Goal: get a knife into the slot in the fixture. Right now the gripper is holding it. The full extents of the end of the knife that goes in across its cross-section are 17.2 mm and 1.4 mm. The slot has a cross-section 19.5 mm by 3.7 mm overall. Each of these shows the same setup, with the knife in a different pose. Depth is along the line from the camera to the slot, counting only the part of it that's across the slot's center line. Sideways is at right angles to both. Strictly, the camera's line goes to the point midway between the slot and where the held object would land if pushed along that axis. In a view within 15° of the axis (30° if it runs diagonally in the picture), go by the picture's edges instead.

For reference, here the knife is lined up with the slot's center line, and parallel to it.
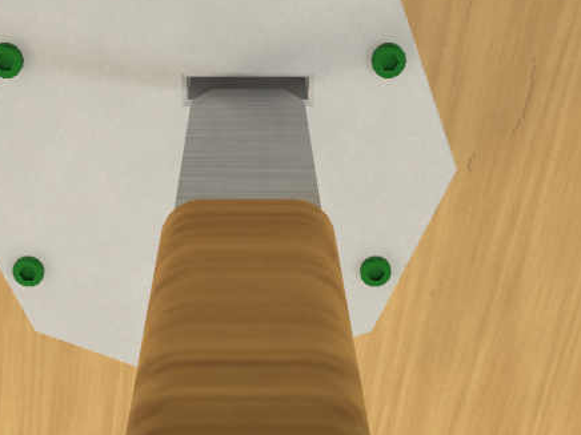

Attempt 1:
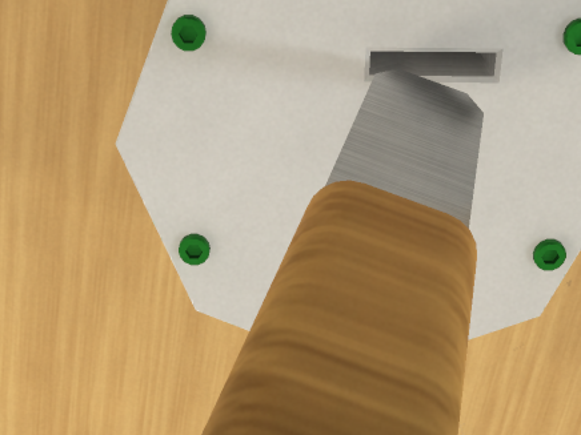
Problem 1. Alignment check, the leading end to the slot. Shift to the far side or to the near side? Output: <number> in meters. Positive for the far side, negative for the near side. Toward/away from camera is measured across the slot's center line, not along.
-0.0021
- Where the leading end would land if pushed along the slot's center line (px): (430, 80)

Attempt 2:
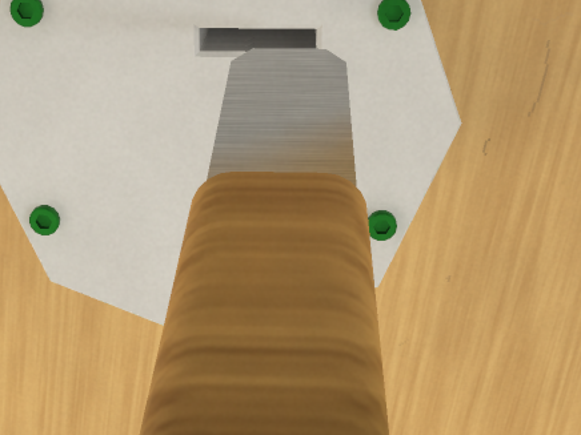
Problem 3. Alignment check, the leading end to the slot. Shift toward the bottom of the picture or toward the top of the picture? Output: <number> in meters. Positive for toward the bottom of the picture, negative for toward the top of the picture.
0.0006
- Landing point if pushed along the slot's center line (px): (290, 37)

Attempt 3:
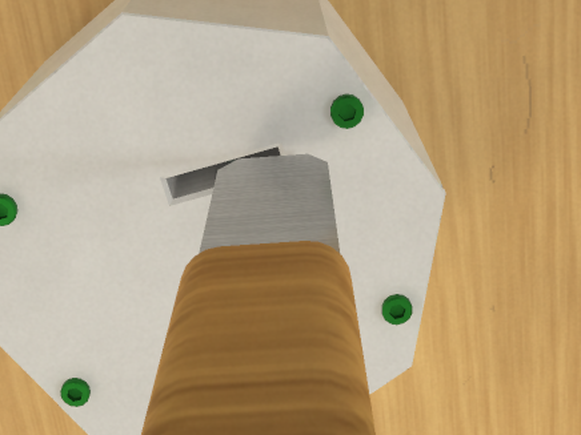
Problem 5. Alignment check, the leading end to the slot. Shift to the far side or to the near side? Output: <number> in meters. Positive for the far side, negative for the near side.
0.0039
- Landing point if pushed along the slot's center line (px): (273, 154)

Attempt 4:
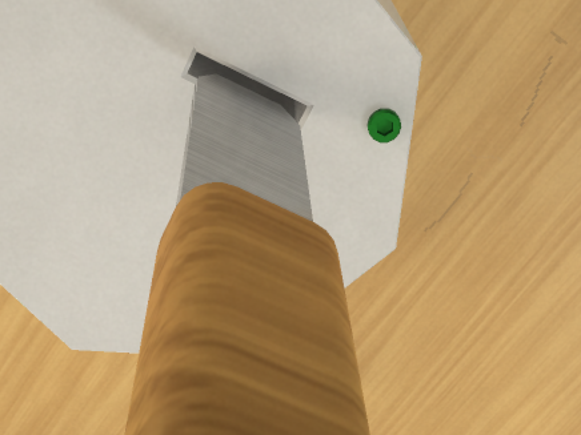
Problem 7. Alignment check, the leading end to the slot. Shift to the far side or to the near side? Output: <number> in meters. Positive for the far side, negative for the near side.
0.0000
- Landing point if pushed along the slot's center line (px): (247, 91)

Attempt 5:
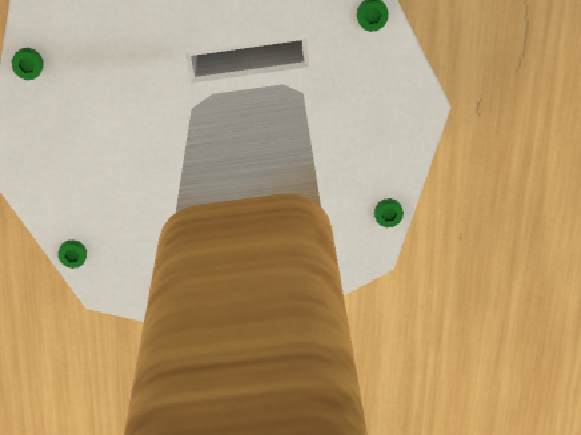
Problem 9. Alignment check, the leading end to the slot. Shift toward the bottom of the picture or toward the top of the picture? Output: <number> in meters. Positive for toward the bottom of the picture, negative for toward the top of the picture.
-0.0001
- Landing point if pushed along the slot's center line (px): (248, 60)

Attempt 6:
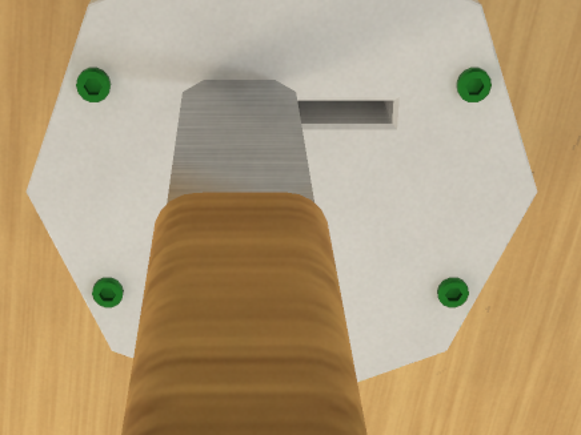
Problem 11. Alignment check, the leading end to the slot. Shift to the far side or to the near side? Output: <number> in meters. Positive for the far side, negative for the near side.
0.0069
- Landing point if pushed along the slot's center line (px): (239, 81)

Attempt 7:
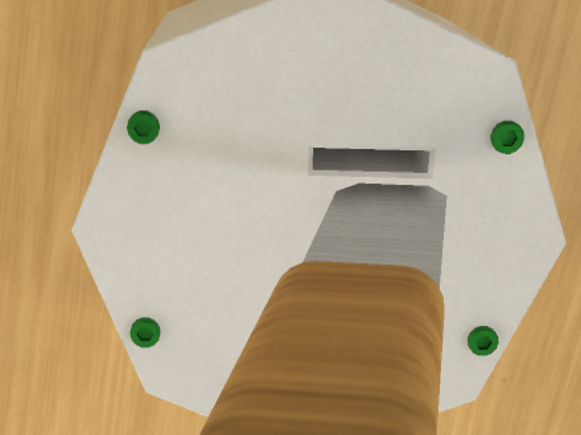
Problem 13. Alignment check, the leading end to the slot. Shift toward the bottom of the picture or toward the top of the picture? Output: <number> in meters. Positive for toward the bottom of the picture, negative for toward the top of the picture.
-0.0027
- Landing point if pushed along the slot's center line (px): (389, 177)
